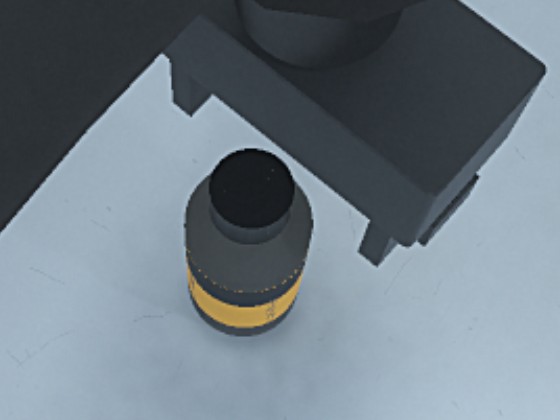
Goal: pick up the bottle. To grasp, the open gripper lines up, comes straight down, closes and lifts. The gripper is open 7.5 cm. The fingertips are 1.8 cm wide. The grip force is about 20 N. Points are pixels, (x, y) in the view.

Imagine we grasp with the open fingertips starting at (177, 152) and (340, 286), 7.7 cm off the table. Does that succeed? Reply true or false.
true
